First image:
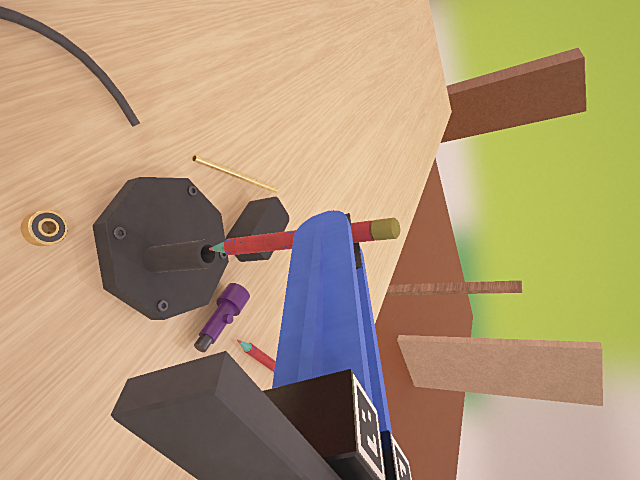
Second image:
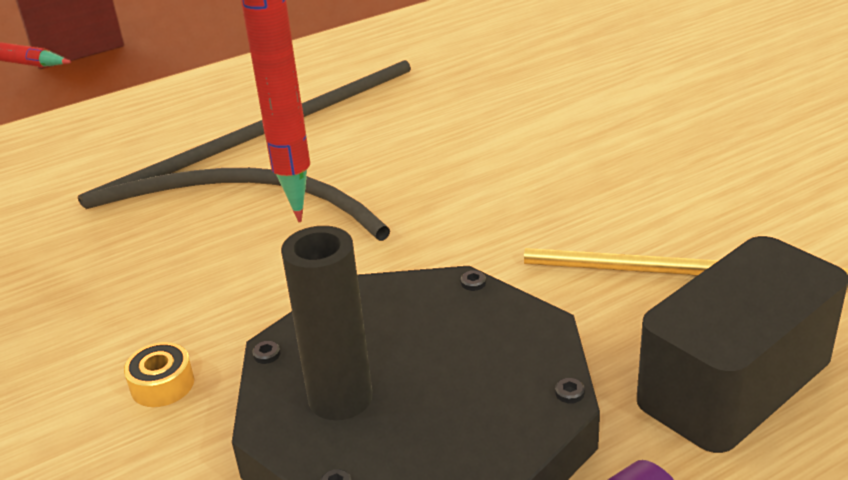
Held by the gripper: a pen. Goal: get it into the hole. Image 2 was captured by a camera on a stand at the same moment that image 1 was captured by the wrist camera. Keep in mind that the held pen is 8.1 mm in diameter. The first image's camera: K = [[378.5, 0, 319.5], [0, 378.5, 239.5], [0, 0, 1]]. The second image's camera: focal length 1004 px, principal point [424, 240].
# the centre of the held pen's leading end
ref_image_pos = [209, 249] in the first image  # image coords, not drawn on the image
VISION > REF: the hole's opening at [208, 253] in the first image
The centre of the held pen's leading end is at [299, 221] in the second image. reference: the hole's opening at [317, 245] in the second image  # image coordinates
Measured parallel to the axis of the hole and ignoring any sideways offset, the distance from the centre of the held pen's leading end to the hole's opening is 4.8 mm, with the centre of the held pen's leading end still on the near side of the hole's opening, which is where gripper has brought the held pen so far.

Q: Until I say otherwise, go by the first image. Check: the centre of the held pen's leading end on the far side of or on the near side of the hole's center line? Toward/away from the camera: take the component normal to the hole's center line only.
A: Near side
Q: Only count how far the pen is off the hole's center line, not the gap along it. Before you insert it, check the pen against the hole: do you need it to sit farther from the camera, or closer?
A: Farther
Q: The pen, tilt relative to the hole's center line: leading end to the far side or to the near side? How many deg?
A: 0°
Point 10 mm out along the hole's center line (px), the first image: [221, 252]
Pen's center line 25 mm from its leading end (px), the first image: [246, 244]
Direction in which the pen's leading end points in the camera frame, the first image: [-0.86, 0.09, 0.51]
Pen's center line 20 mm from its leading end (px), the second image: [286, 138]
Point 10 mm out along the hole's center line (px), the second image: [310, 206]
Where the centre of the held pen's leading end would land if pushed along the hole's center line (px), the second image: [303, 240]
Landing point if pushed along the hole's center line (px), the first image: [202, 249]
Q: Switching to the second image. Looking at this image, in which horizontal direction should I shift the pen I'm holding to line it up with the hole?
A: To the right.
